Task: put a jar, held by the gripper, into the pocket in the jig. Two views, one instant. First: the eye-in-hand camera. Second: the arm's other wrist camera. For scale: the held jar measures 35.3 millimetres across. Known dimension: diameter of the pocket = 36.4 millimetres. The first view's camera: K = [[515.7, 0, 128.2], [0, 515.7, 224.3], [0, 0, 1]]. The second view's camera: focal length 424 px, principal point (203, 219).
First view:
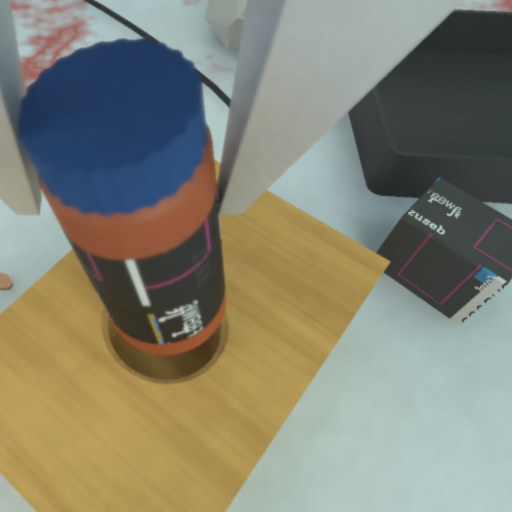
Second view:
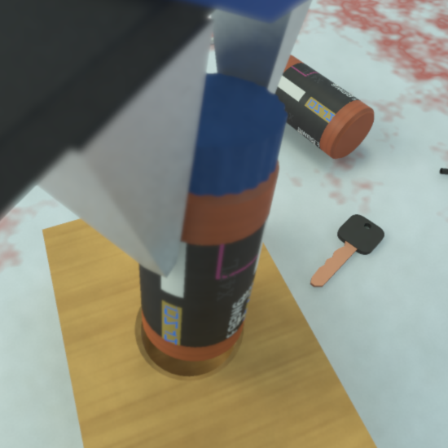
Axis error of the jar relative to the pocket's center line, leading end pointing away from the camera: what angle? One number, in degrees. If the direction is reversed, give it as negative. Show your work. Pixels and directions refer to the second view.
If it were straight, the jar would be seen about 23° from end-on
It's seen about 34° from end-on
Its tail end leans 34 - 23 = 11° further from the camera, so its leading end points nearer to the camera
Answer: -11
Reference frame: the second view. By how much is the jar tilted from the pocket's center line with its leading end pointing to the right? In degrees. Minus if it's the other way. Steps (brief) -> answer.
Leading end at (193, 317)
50 mm back along its center line: (202, 212)
If it were straight, that would be at (189, 238)
The difference has a component of 14.9 px to the right
At about 3.8 px/mm, that's 14.9 / 3.8 = 3.9 mm
Its tail end leans asin(3.9 / 50) = 4° that way, so its leading end points to the left
Answer: -4
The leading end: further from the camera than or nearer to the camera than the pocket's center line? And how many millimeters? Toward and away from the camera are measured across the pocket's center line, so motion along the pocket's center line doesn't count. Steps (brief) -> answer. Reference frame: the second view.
The second view: leading end at (193, 317), pocket at (189, 324)
The first view: leading end at (167, 301), pocket at (164, 321)
Let g be the gap along the axis, d the offset away from the second view's camera, and s the offset to the right in the second view
s ≈ 1.5 mm
In the second view it looks 2.4 mm out along the axis: 0.38 g + 0.92 d - 0.01 s = 2.4
In the first view it looks 6.0 mm out along the axis: 0.44 g - 0.6 d + 0.67 s = 6.0
Solving: g = 9.6 mm, d = -1.3 mm
Answer: 1.3 mm nearer
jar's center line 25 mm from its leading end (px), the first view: (155, 260)
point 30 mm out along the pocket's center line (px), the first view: (171, 272)
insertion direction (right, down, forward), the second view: [0.00, 0.59, 0.81]
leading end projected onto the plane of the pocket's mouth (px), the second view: (193, 328)
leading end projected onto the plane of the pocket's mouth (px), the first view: (165, 315)
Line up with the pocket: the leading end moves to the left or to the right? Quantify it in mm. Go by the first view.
0.1 mm left
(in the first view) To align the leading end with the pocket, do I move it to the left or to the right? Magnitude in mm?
0.1 mm left
